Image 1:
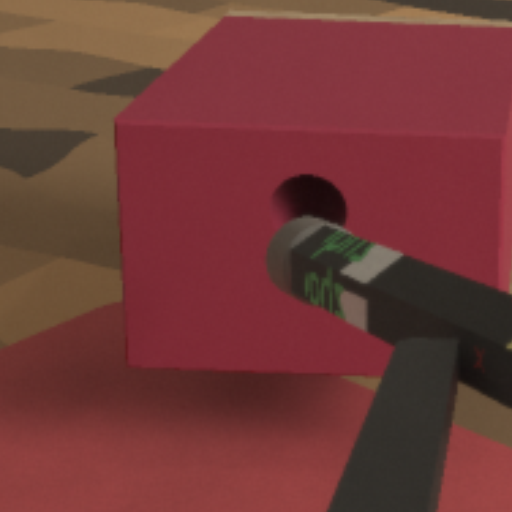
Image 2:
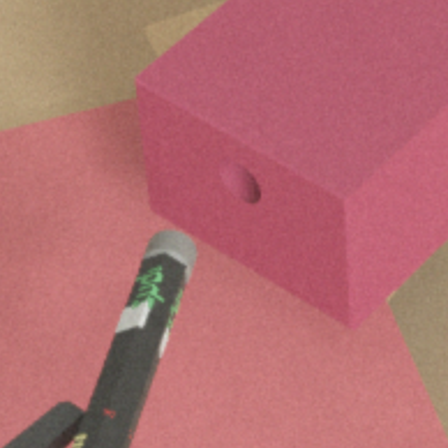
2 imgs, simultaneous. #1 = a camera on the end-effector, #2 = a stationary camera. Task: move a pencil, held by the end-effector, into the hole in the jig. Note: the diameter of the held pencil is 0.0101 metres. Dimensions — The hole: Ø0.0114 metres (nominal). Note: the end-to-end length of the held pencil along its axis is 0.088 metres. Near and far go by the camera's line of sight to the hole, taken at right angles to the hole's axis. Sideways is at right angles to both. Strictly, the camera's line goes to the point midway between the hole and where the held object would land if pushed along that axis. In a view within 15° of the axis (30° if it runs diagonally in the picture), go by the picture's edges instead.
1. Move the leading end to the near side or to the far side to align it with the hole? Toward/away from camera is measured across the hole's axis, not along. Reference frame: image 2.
far side
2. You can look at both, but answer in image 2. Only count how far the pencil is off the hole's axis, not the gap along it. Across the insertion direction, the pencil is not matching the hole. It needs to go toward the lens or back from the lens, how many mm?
Back from the lens, 6 mm.
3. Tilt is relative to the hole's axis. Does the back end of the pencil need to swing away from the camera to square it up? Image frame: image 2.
Yes
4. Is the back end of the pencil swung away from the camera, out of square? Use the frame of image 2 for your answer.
No
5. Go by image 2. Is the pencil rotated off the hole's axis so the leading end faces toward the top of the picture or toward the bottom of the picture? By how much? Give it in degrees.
up, 16°
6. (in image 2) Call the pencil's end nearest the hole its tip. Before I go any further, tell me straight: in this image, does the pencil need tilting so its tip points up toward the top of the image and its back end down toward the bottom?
No
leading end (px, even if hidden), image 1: (302, 255)
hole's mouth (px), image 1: (308, 210)
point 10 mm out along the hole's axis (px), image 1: (294, 238)
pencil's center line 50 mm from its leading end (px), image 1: (476, 334)
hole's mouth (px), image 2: (239, 181)
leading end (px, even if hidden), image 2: (173, 248)
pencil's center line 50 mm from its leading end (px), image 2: (117, 401)
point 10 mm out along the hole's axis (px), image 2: (207, 210)
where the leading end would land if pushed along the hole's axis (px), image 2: (253, 175)
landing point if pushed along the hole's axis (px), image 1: (336, 184)
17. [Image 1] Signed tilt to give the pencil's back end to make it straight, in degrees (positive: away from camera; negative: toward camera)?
+27°
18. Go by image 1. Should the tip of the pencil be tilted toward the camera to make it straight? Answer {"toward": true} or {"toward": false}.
{"toward": true}
